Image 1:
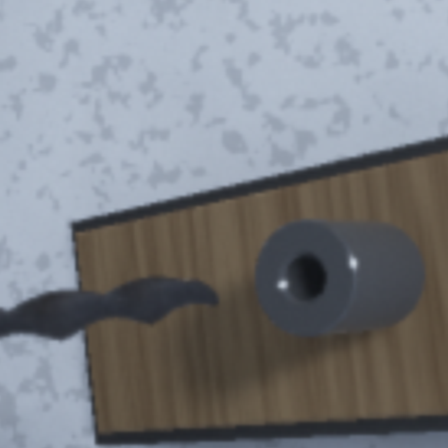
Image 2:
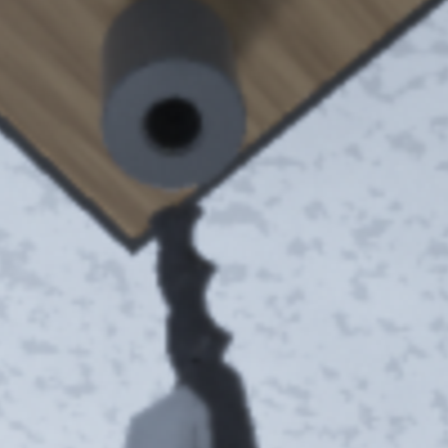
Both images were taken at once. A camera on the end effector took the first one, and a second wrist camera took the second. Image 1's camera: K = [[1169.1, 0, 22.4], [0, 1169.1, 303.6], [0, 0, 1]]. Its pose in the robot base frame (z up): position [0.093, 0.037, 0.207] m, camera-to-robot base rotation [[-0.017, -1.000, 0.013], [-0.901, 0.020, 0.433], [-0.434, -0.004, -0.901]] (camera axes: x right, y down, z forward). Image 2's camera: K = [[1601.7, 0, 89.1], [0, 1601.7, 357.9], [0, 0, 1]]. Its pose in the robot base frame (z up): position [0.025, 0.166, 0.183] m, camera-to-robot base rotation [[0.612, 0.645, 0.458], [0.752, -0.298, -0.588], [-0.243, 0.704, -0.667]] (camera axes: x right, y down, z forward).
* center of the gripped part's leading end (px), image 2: (176, 215)
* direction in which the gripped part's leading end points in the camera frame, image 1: [0.76, -0.11, 0.64]
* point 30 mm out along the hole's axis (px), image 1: (172, 283)
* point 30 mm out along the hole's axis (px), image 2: (187, 252)
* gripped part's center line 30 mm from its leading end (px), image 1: (25, 321)
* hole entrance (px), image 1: (302, 278)
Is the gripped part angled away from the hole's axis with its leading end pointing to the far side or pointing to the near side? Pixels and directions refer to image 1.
near side
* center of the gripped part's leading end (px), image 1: (202, 292)
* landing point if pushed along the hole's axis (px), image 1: (303, 287)
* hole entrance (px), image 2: (174, 125)
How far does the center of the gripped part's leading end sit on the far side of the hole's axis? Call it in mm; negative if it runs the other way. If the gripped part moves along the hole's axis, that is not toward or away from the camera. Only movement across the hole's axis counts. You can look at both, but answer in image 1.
-0.1
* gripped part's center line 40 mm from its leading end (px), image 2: (210, 400)
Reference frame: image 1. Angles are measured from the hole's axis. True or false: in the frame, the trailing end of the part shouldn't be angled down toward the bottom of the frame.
True
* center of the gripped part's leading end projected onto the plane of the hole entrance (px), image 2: (167, 118)
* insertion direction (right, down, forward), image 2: [0.00, -0.54, 0.84]
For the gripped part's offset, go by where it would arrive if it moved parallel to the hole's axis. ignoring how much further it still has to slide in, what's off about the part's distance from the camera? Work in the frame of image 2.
it's too close
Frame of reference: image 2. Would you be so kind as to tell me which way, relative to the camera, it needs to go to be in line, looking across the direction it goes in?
Away from the camera
